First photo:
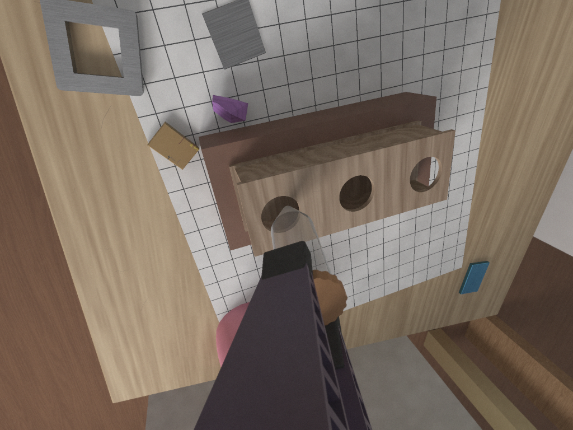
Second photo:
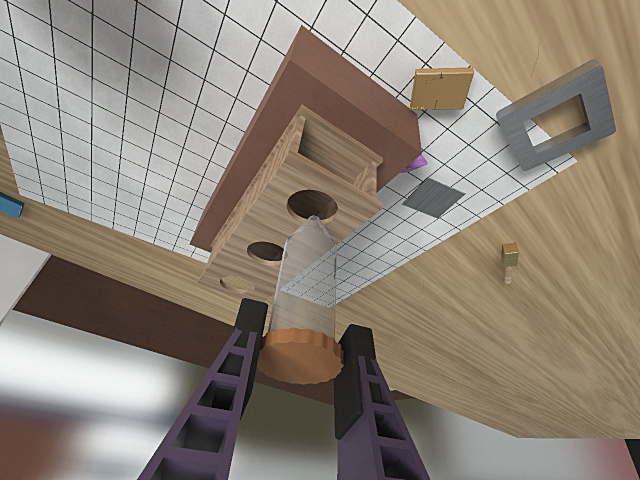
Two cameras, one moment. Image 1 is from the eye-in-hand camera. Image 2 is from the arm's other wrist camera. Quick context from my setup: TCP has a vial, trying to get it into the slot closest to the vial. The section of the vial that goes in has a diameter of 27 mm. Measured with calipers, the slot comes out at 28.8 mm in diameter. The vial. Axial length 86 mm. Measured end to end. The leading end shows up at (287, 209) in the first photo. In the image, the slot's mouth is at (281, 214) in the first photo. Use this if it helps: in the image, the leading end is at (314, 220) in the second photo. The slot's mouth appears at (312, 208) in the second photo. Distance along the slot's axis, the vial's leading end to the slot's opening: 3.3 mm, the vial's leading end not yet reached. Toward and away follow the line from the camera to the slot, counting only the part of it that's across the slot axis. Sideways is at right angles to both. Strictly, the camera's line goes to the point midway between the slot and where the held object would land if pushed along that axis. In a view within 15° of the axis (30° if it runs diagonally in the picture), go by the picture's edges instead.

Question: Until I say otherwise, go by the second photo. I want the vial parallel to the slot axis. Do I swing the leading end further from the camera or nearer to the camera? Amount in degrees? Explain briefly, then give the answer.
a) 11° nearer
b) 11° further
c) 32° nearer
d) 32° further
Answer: Leading end at (314, 220)
50 mm back along its center line: (306, 290)
If it were straight, that would be at (301, 300)
The difference has a component of 9.0 px nearer to the camera
At about 0.98 px/mm, that's 9.0 / 0.98 = 9.2 mm
Its back end leans asin(9.2 / 50) = 11° that way, so its leading end points further from the camera
Answer: a
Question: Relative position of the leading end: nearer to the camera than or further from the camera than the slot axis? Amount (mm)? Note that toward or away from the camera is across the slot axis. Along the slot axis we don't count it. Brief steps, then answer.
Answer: The second photo: leading end at (314, 220), slot at (312, 208)
The first photo: leading end at (287, 209), slot at (281, 214)
Let g be the gap along the axis, d the offset away from the second photo's camera, and s the offset to the right in the second photo
s ≈ 2.0 mm
In the second photo it looks 6.3 mm out along the axis: 0.74 g + 0.67 d - 0.01 s = 6.3
In the first photo it looks 5.5 mm across the axis (right is positive): 0.99 d - 0.11 s = 5.5
Solving: g = 3.3 mm, d = 5.8 mm
Answer: Further, 5.8 mm
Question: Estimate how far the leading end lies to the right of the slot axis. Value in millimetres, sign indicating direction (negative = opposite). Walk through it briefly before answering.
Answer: Leading end at (314, 220), slot at (312, 208)
Gap along the axis ≈ 3.3 mm
Pushed straight in, it lands at (314, 216)
Its miss has a component of 3.6 px to the right
Scale that way ≈ 1.78 px/mm
Offset = 3.6 / 1.78 = 2.0 mm
Answer: +2.0
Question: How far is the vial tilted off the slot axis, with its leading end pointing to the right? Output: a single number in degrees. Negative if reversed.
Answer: -1
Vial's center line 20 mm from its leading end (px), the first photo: (291, 226)
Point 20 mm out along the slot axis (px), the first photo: (289, 228)
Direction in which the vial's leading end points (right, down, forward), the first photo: [-0.12, -0.52, 0.84]
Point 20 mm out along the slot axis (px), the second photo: (307, 237)
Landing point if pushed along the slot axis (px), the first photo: (286, 208)
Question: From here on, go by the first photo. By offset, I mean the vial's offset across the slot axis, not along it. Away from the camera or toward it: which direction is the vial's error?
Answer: Toward the camera.
